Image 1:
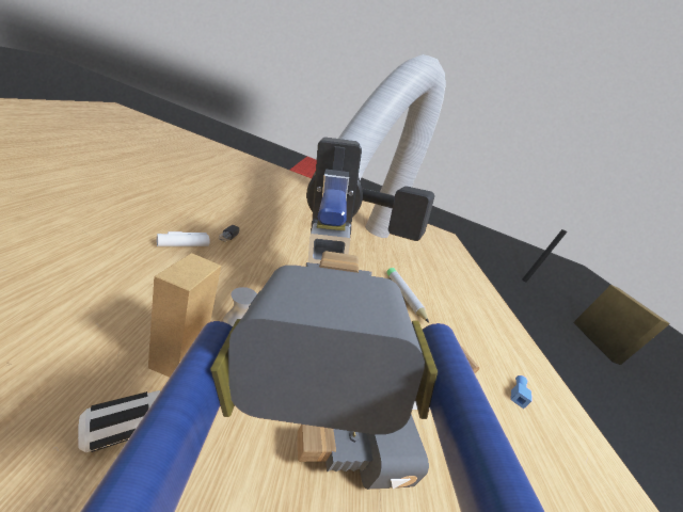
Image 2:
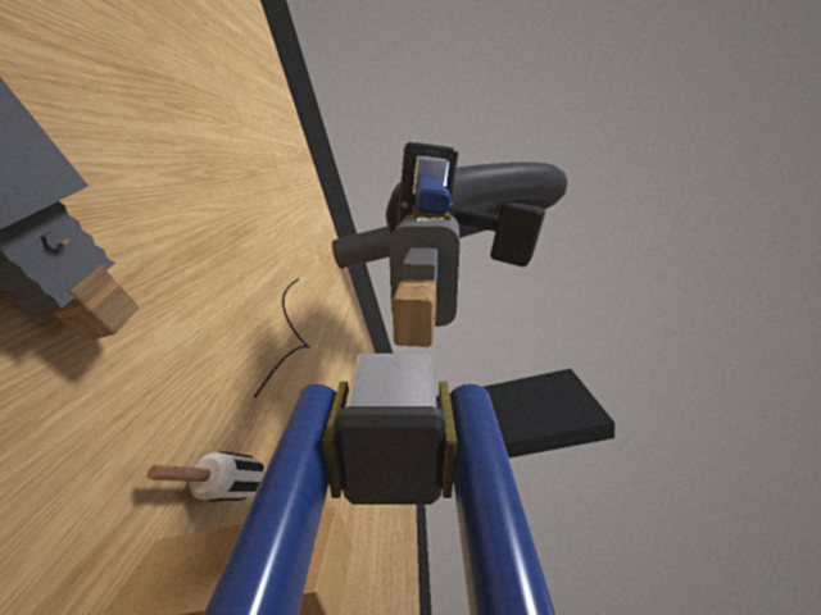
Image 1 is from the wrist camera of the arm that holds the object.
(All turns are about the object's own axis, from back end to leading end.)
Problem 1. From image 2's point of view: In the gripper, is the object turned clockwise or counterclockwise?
counterclockwise

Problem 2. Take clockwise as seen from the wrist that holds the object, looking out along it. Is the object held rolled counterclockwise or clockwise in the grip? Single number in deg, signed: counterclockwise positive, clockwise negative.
-7.3

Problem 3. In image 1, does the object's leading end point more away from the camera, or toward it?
away
